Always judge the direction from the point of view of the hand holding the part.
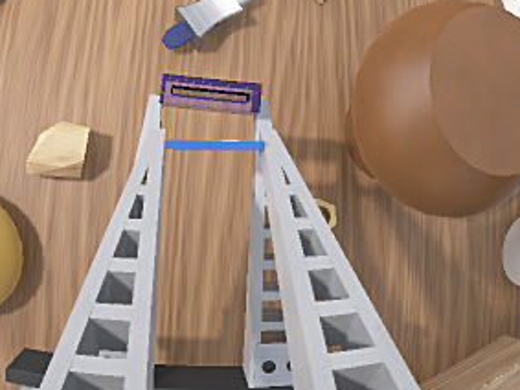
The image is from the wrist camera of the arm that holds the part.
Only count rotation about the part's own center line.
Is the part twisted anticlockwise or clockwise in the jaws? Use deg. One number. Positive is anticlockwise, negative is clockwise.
0
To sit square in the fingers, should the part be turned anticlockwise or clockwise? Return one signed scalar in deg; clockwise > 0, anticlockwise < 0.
0
